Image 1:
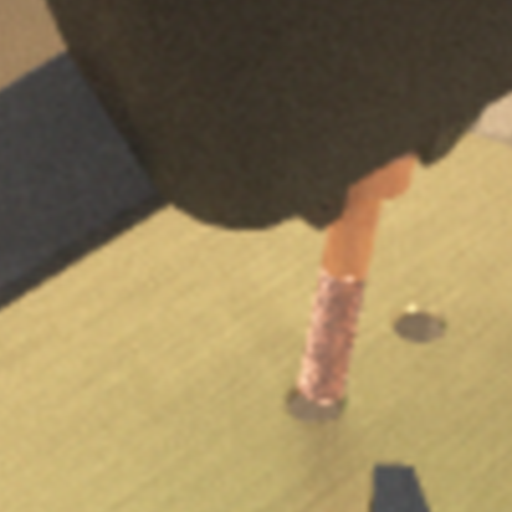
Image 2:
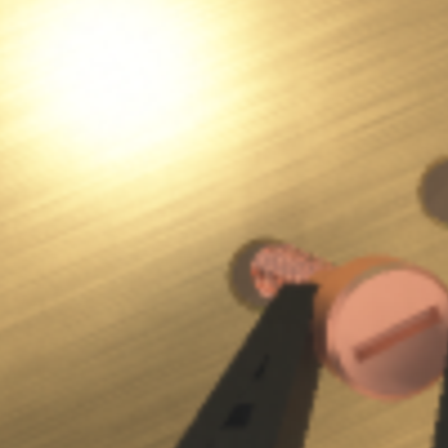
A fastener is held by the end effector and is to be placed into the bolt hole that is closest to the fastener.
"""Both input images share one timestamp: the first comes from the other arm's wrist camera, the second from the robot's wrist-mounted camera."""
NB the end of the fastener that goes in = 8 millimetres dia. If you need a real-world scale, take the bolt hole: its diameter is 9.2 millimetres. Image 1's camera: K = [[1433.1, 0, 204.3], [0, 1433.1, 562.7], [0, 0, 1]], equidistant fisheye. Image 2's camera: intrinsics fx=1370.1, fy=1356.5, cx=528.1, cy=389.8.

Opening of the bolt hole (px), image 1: [315, 402]
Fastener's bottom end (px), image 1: [321, 389]
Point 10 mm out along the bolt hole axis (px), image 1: [317, 357]
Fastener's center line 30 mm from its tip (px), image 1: [349, 242]
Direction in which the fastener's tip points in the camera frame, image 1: [-0.10, 0.70, 0.70]
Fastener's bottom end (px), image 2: [278, 270]
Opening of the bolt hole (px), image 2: [267, 276]
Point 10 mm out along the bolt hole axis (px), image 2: [274, 286]
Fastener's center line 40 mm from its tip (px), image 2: [369, 318]
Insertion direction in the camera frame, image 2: [-0.28, -0.22, 0.93]
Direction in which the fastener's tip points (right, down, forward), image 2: [-0.42, -0.21, 0.88]
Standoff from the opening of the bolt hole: 1.6 mm
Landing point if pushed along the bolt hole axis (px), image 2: [277, 269]
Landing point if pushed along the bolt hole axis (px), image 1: [320, 396]

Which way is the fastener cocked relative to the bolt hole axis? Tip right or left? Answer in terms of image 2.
Left

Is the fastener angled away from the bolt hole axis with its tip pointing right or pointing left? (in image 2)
Left

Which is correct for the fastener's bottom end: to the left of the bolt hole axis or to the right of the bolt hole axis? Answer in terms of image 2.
Right

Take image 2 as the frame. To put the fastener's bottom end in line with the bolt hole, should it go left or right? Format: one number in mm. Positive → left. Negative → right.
1.5

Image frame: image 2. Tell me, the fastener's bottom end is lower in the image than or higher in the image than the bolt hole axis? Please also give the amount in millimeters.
Higher, 0.9 mm
